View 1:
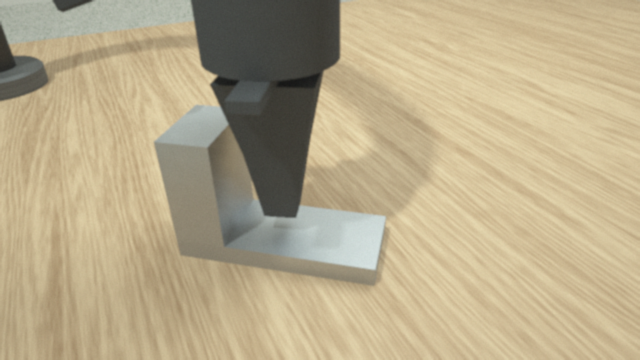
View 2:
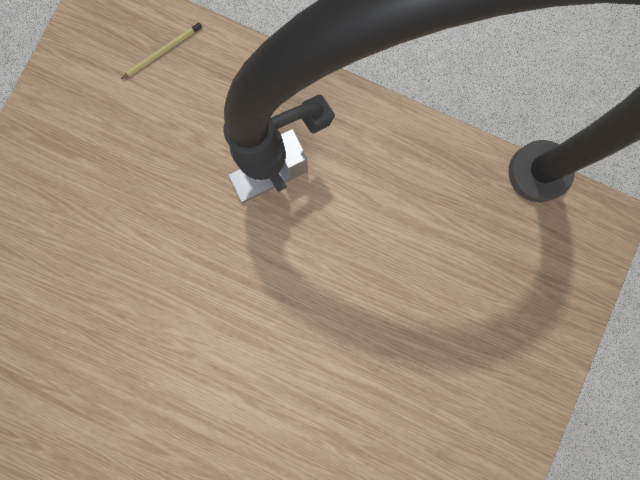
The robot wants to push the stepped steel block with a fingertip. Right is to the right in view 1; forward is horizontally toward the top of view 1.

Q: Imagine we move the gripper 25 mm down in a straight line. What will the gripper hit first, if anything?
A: The stepped steel block
